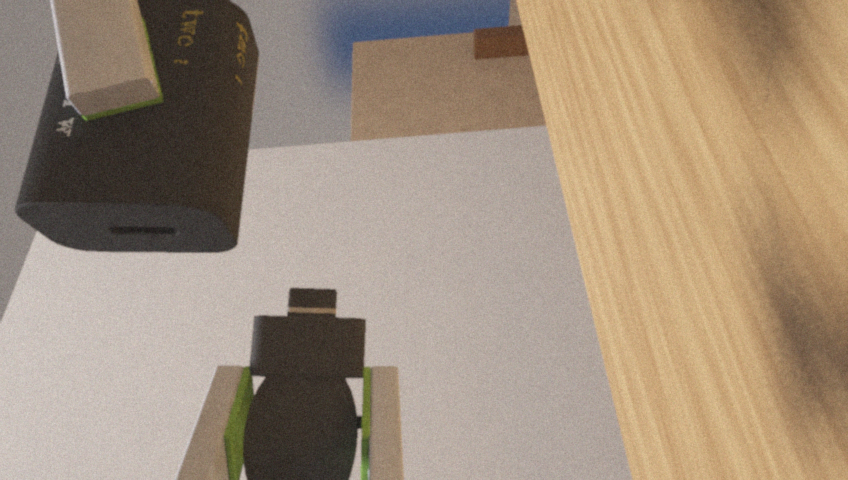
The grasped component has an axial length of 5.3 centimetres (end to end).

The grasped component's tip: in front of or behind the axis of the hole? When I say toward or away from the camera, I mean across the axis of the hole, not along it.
behind
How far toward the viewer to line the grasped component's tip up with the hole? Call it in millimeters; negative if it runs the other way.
14.3
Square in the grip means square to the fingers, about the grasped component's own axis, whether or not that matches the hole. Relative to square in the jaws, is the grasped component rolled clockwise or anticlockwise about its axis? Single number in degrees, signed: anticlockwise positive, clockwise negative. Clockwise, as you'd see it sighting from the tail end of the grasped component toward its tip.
0
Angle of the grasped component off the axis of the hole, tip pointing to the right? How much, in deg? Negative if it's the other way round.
0
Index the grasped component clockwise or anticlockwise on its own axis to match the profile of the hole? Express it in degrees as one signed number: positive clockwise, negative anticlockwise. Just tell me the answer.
-2
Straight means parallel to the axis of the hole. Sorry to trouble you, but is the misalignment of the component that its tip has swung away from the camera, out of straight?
No
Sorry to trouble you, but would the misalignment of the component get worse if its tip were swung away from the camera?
No
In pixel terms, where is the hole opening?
(144, 231)
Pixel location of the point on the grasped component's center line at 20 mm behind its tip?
(306, 392)
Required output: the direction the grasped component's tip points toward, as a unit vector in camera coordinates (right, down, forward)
[0.01, -0.96, 0.29]
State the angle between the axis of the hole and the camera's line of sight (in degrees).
69
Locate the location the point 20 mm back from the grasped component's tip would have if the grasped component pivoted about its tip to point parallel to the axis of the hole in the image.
(307, 391)
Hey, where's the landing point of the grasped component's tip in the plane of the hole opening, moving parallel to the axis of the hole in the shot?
(314, 274)
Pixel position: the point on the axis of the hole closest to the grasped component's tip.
(140, 248)
